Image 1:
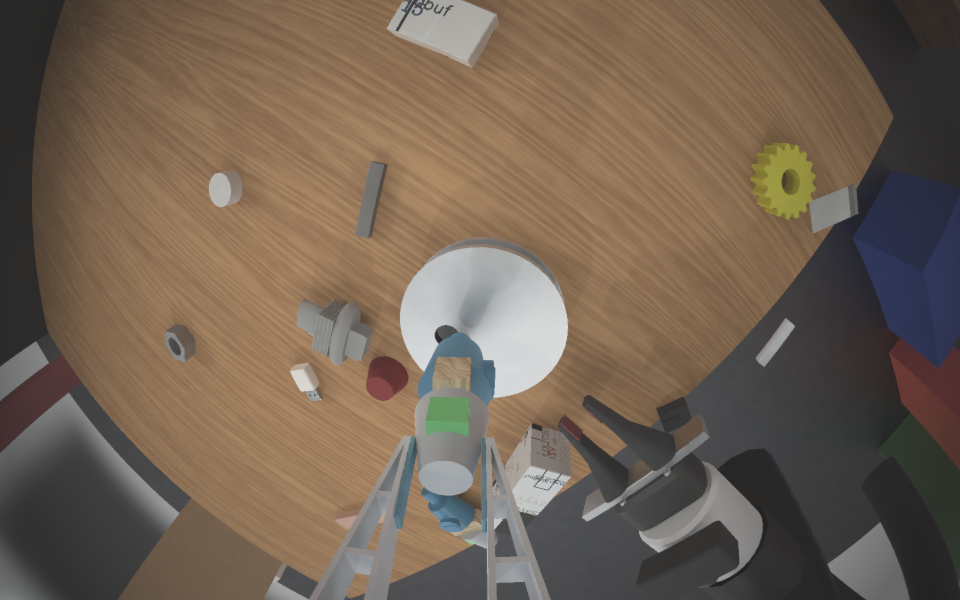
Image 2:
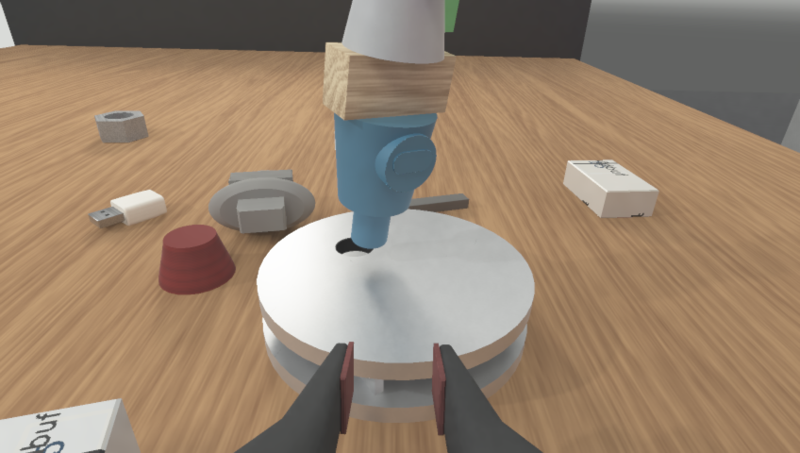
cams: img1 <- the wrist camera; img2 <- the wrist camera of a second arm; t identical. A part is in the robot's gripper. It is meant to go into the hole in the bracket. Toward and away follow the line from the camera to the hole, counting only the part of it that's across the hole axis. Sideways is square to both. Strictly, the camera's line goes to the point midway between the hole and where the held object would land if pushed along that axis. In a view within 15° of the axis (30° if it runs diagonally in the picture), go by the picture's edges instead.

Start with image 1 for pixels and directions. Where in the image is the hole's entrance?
(447, 336)
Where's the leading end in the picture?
(459, 342)
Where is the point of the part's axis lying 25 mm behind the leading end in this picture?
(457, 365)
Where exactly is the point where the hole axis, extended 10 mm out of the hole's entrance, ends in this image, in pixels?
(443, 345)
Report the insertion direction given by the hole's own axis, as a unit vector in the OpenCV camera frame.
[0.13, -0.39, 0.91]
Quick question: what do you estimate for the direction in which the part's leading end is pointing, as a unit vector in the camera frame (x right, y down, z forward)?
[0.00, -0.35, 0.94]
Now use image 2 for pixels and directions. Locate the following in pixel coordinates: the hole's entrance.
(354, 246)
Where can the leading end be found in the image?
(368, 238)
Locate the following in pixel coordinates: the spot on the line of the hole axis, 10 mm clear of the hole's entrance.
(354, 223)
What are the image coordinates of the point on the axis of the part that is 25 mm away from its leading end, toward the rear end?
(376, 177)
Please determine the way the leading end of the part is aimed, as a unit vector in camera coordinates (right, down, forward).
[-0.14, 0.84, 0.52]
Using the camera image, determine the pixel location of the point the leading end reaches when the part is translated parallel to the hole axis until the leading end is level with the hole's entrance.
(369, 255)
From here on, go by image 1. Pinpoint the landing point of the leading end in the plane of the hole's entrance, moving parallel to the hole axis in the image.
(462, 336)
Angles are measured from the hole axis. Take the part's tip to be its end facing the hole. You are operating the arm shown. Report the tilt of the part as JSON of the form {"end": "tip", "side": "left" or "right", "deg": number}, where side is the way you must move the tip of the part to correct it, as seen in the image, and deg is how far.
{"end": "tip", "side": "right", "deg": 6}
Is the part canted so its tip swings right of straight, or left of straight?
Left
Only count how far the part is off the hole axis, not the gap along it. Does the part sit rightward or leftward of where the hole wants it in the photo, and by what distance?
Rightward, 8 mm
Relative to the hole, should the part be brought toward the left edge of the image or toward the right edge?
It should be brought toward the left edge.
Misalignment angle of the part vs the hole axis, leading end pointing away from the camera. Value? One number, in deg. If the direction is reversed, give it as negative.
+6
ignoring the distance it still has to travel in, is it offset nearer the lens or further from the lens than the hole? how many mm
nearer the lens, 4 mm
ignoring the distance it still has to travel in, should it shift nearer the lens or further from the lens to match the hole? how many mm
further from the lens, 4 mm
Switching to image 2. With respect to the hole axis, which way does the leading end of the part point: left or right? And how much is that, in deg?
6 degrees left
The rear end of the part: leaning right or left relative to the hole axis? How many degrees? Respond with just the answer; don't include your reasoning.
6 degrees right
